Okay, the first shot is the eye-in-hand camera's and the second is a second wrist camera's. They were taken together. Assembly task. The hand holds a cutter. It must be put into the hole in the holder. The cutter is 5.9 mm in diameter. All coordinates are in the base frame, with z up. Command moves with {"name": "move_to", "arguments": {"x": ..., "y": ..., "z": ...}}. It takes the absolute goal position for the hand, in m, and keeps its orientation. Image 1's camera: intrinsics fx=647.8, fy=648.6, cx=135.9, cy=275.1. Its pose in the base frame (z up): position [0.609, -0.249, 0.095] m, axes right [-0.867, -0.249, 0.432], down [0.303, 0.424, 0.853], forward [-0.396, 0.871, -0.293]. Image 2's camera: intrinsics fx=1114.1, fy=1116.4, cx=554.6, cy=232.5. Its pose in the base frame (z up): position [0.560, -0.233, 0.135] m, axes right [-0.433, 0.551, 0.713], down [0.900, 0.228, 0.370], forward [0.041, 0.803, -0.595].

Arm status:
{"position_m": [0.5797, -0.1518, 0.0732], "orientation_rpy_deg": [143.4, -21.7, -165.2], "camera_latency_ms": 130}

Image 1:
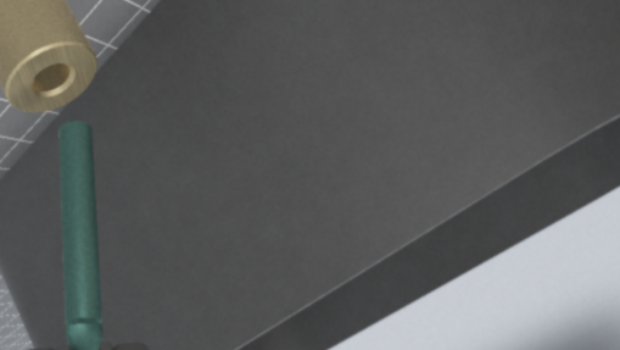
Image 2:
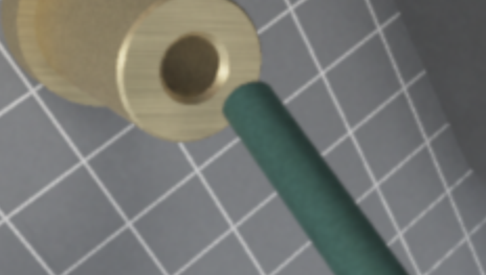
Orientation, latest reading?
[143.4, -21.7, -165.2]

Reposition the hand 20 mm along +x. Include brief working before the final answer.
Now at [0.5797, -0.1518, 0.0732]
Move by [0.0200, 0.0000, 0.0000]
x: 0.5797 + 0.0200 = 0.5997
y: -0.1518 + 0.0000 = -0.1518
z: 0.0732 + 0.0000 = 0.0732
So: {"name": "move_to", "arguments": {"x": 0.5997, "y": -0.1518, "z": 0.0732}}

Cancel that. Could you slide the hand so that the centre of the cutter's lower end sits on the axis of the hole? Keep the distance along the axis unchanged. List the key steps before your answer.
Now at [0.5797, -0.1518, 0.0732]
Move by [-0.0003, -0.0001, 0.0000]
x: 0.5797 - 0.0003 = 0.5794
y: -0.1518 - 0.0001 = -0.1519
z: 0.0732 + 0.0000 = 0.0732
So: {"name": "move_to", "arguments": {"x": 0.5794, "y": -0.1519, "z": 0.0732}}
